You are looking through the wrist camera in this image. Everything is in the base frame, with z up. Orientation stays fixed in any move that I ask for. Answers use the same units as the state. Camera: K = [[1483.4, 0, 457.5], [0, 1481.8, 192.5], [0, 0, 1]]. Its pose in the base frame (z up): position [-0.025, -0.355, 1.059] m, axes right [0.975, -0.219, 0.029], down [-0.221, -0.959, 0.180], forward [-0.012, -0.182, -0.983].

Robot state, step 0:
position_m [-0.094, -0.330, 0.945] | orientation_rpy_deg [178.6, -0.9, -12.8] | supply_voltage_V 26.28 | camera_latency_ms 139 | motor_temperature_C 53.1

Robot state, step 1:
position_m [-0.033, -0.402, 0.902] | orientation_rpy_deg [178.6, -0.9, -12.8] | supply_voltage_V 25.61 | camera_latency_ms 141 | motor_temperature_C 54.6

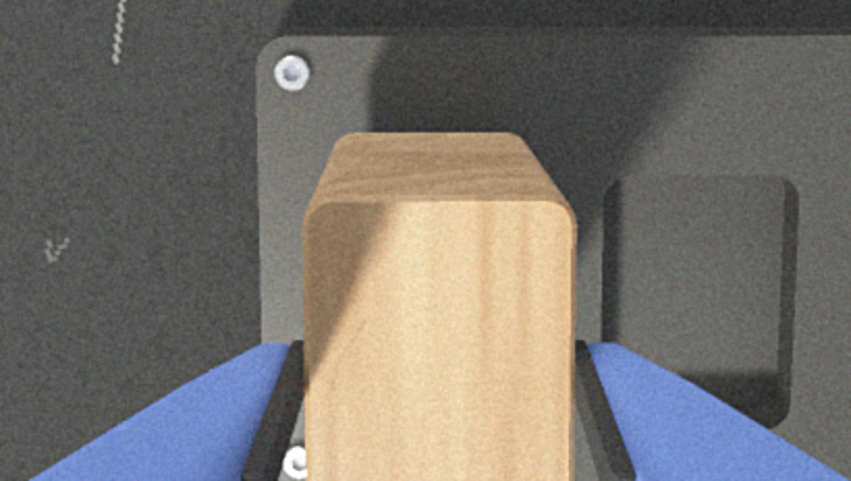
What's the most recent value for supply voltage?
25.61 V
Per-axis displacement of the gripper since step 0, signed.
[0.061, -0.072, -0.043]
